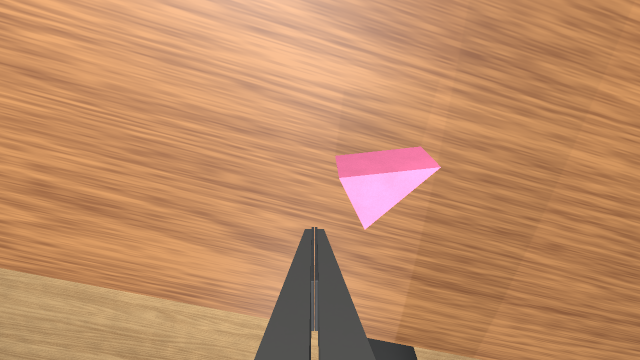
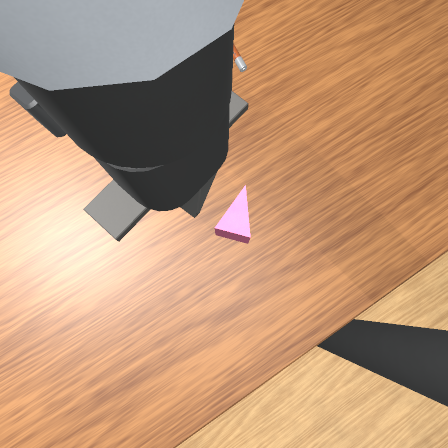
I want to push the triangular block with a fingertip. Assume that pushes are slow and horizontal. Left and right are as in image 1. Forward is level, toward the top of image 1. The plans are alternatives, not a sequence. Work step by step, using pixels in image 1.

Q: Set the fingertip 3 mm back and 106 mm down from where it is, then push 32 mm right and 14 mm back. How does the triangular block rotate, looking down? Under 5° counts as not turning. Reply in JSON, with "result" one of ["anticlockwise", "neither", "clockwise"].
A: Center of mass: (375, 179)
Path: (314, 152) to (363, 172)
The line of the push goes through the center of mass.
That leaves almost no lever to turn it.
Answer: {"result": "neither"}

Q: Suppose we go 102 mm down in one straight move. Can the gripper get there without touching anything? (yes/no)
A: Path of the gripper's tip: (314, 249) to (314, 149)
Height above the table: 121 mm to 20 mm
Nothing is in the way.
Answer: yes
